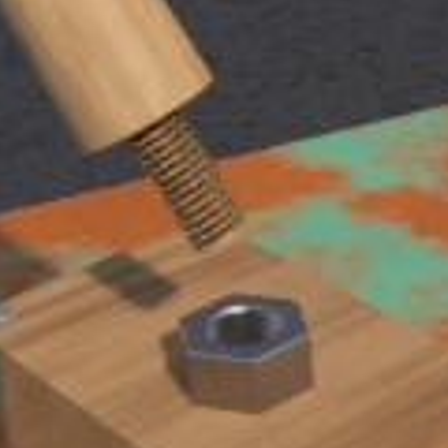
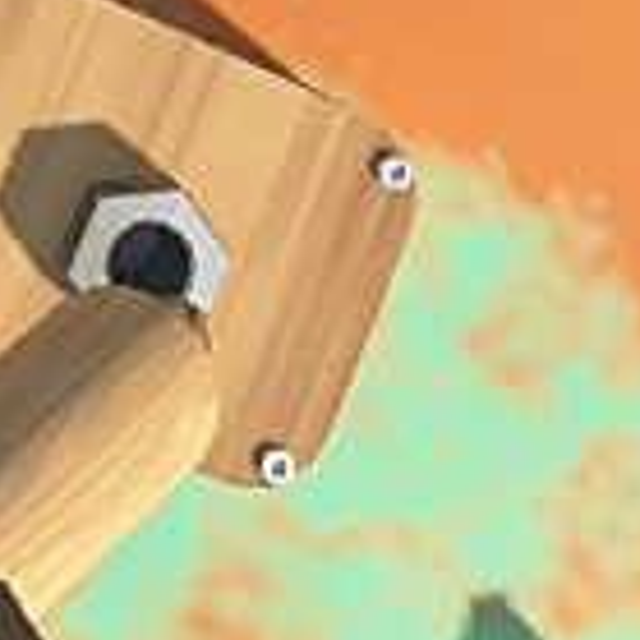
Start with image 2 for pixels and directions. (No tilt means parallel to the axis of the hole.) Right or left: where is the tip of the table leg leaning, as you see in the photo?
right

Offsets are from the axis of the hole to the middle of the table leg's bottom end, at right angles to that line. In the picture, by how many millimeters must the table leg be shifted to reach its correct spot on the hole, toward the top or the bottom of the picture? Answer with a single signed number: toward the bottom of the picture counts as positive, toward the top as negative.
-4.1 mm

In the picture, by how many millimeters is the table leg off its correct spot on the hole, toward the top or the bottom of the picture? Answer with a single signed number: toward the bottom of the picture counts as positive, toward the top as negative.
+4.1 mm

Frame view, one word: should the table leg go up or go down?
up
